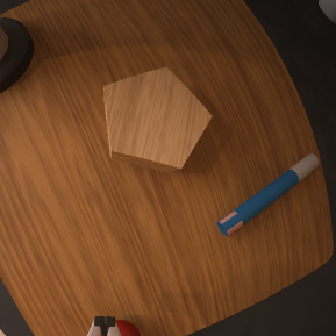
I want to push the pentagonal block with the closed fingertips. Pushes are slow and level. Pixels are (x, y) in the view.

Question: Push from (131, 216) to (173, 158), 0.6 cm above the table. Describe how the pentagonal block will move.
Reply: It slides, and turns counterclockwise by about 25° (seen from above).
